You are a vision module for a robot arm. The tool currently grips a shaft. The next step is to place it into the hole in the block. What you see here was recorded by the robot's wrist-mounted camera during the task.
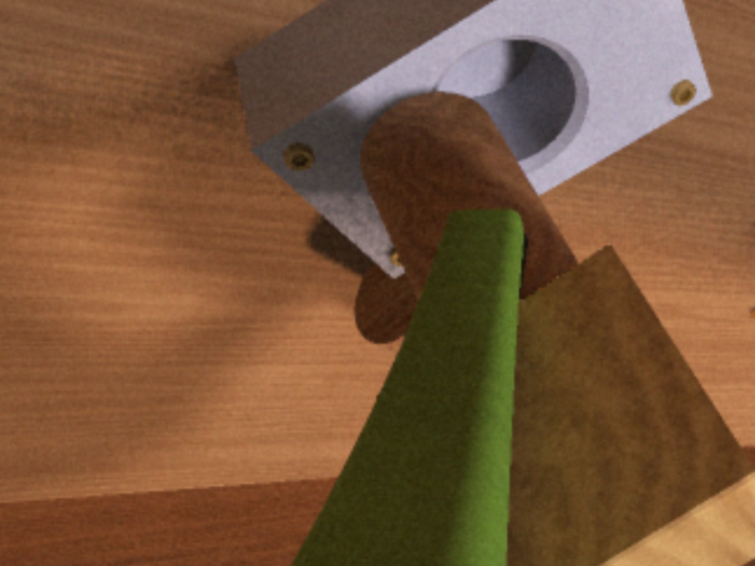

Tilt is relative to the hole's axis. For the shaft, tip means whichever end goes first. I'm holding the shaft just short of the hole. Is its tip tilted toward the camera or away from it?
Toward the camera.
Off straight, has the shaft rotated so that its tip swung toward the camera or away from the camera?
Toward the camera
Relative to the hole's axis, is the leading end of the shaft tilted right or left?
Left
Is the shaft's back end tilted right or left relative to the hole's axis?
Right
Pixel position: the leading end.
[430, 153]
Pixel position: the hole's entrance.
[509, 113]
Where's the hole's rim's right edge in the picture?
[577, 86]
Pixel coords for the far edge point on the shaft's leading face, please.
[452, 198]
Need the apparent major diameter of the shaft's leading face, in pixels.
141
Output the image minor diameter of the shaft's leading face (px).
109
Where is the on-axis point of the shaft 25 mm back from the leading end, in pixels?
[478, 245]
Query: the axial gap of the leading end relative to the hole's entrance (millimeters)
1.5
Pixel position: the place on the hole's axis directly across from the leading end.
[511, 118]
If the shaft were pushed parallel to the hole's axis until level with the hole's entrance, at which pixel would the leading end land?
[428, 148]
